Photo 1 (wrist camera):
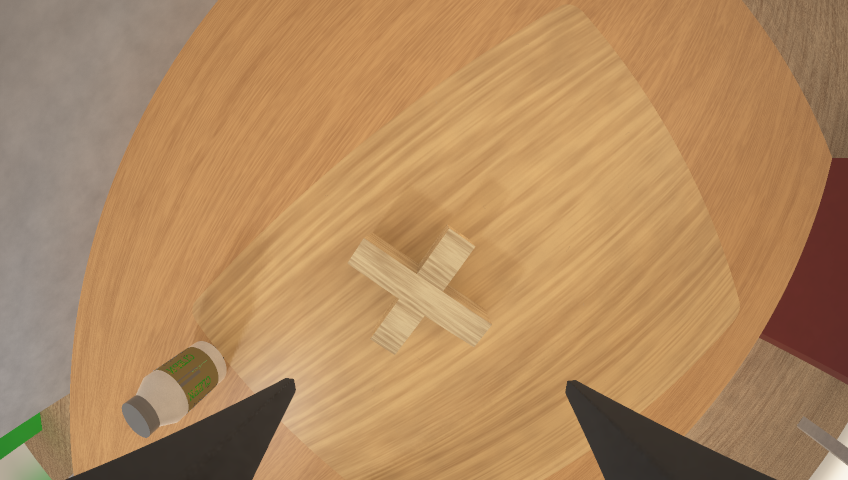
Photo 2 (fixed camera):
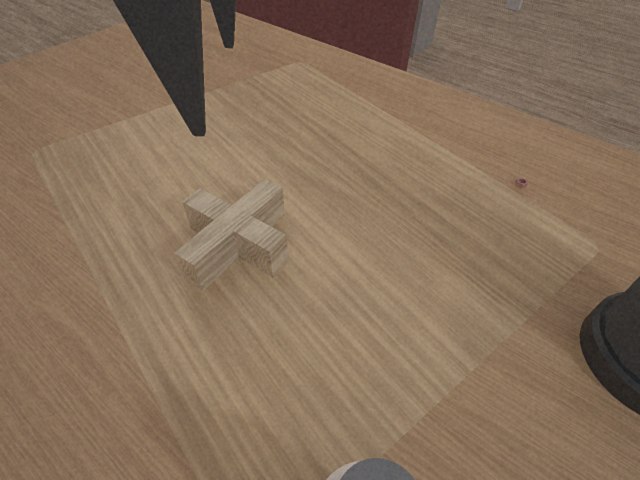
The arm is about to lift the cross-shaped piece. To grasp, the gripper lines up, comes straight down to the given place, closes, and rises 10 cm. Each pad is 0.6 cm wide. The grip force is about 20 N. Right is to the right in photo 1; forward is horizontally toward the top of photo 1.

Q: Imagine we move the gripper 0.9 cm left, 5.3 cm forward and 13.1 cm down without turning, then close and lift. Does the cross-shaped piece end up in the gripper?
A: No.

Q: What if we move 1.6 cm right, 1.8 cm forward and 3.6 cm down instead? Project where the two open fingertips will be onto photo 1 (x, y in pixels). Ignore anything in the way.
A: (352, 310) and (574, 309)

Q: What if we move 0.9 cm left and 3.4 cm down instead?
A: (302, 346) and (521, 350)

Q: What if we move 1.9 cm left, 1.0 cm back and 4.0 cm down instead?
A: (290, 357) and (495, 363)

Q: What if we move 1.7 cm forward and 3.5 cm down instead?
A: (318, 312) and (543, 313)

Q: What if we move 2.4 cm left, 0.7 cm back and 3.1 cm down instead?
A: (274, 358) and (488, 367)

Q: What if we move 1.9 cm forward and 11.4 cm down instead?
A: (355, 270) and (507, 271)

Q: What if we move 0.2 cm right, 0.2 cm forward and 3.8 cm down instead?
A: (328, 340) and (543, 341)

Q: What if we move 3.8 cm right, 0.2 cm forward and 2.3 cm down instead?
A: (399, 359) and (621, 348)
